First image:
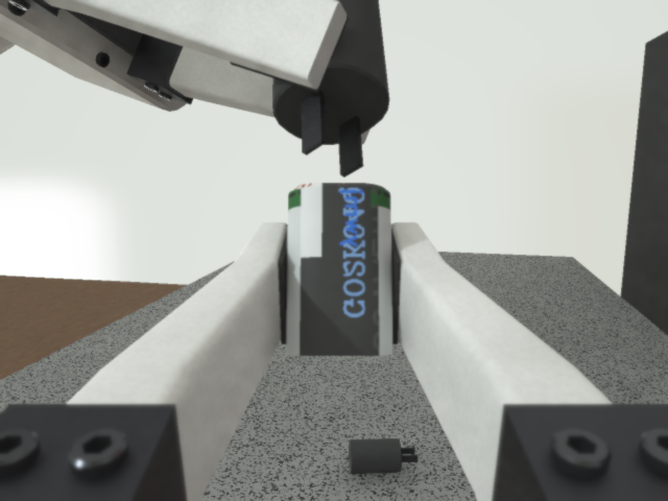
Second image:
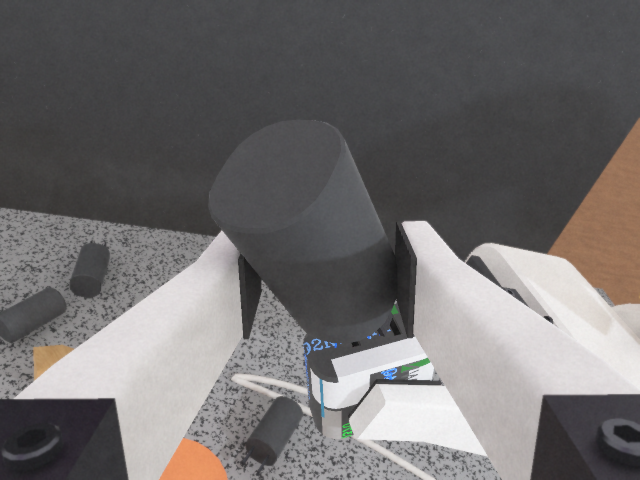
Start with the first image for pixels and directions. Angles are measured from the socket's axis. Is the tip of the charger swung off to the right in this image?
Yes.

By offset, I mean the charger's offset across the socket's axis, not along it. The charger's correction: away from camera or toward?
Toward the camera.

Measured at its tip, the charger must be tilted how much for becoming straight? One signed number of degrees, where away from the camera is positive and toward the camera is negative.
+20°

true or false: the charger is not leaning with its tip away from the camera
true

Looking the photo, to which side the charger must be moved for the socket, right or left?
Right
